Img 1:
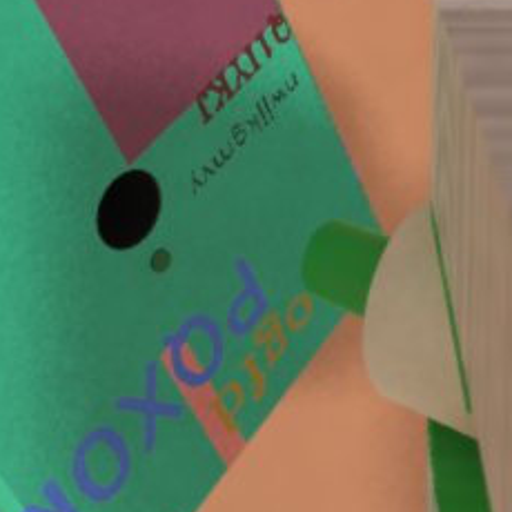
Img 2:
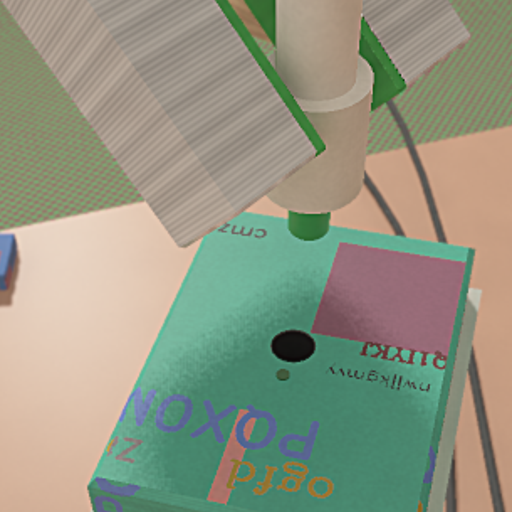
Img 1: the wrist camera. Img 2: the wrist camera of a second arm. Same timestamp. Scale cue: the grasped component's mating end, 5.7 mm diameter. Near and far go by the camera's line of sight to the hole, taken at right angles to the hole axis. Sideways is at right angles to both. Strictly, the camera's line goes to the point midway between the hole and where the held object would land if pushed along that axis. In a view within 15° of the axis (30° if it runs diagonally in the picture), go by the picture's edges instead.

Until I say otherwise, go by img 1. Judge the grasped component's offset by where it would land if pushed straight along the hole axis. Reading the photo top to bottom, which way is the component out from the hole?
Toward the top

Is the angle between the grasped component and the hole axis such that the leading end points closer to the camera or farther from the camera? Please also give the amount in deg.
Closer, 4.0°

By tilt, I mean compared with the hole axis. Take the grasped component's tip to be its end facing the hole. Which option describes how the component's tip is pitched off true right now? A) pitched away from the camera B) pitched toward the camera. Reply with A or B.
B

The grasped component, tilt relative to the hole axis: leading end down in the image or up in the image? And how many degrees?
0.0°

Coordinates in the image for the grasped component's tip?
[326, 257]

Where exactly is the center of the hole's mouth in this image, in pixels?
[129, 209]

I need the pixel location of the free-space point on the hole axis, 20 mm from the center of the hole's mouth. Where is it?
[296, 279]

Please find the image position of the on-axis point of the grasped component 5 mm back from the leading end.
[381, 279]

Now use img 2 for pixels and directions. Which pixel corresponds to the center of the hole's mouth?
[293, 345]

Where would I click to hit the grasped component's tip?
[308, 226]

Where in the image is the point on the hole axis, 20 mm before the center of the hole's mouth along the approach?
[293, 244]

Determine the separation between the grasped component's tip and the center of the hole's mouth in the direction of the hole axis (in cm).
2.23 cm

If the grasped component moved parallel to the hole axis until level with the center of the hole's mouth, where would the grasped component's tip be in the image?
[306, 340]

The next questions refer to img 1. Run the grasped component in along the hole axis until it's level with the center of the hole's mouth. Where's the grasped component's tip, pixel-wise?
[136, 183]
